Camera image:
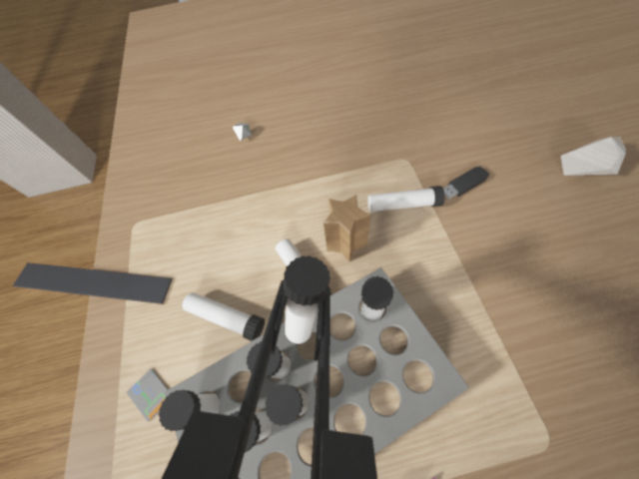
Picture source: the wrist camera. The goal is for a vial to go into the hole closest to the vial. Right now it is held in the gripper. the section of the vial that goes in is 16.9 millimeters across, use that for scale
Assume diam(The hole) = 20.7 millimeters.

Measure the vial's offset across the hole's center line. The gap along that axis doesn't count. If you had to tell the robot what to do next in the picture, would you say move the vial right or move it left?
I'd say move it right.

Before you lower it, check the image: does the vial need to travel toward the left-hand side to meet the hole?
No

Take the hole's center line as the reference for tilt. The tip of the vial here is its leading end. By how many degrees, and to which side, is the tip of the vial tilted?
11° to the left

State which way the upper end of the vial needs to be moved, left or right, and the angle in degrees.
Left, 11 degrees

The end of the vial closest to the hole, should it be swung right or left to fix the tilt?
It should be swung right.

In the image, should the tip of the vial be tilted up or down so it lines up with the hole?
up

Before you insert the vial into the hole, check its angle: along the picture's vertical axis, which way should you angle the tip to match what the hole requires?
Up

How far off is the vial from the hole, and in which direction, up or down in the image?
4 mm up

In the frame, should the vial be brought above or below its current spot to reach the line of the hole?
Below

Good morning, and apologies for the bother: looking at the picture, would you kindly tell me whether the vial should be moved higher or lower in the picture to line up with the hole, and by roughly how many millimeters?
Lower, by 4 mm
